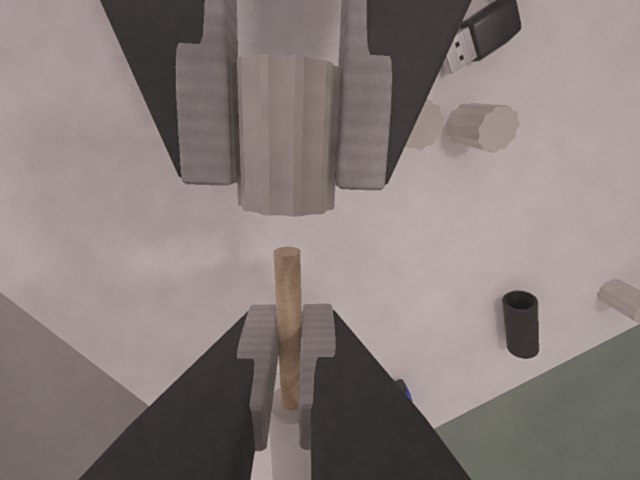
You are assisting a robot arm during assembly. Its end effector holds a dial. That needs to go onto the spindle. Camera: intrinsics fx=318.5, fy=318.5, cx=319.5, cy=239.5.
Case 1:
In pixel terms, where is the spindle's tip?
[286, 251]
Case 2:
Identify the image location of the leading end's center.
[286, 205]
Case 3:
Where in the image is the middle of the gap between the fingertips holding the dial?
[286, 185]
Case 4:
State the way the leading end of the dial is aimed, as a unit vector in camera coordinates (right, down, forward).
[-0.04, 0.95, 0.31]
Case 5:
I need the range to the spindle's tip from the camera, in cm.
7.2 cm
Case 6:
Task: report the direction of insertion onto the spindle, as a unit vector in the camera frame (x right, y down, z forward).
[0.00, 0.94, 0.33]
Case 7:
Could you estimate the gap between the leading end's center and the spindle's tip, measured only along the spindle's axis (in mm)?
12.1 mm
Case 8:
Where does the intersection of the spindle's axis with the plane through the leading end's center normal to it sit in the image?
[285, 197]
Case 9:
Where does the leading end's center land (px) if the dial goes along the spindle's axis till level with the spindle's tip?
[288, 263]
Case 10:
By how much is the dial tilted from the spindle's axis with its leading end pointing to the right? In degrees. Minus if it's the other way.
-2
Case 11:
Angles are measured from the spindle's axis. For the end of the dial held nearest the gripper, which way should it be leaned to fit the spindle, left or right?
left
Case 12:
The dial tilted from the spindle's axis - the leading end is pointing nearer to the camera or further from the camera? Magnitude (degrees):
nearer, 1°
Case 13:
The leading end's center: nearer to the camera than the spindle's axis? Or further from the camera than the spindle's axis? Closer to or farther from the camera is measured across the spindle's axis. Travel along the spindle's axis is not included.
nearer
